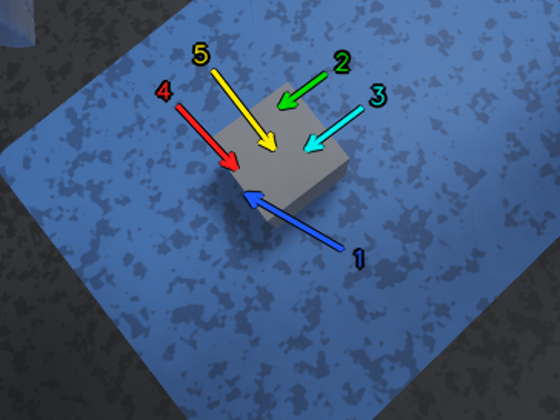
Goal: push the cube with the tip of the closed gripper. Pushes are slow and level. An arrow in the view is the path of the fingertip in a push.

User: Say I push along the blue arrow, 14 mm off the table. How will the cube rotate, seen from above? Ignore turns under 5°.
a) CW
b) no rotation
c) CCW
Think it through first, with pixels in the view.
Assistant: The push goes from (341, 248) to (247, 194).
In the view, it goes mostly left.
The center of mass is at (281, 159). Projected to the push's height, it's at (283, 163).
The push's line passes below the center of mass.
Pushing left, below the center of mass, turns it clockwise.
Answer: a
